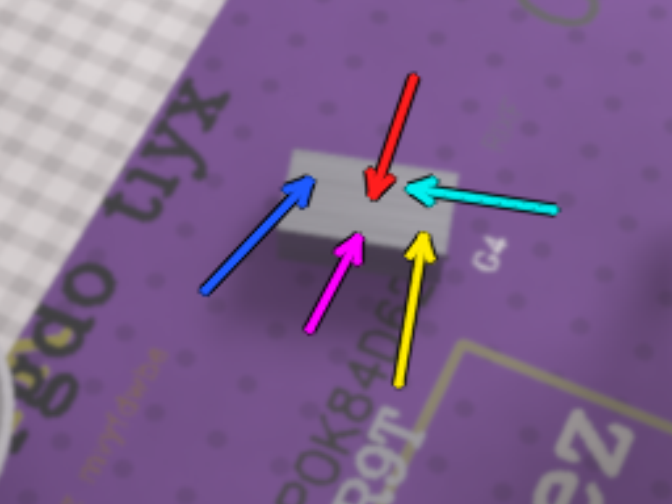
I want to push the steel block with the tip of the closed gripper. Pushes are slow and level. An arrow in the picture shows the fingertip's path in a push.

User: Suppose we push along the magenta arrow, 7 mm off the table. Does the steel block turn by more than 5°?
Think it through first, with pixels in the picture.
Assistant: The push goes from (309, 329) to (357, 238).
In the picture, it goes mostly up.
The center of mass is at (366, 216).
The push's line passes through the center of mass.
Pushing up, through the center of mass, slides it with almost no turn.
Answer: No
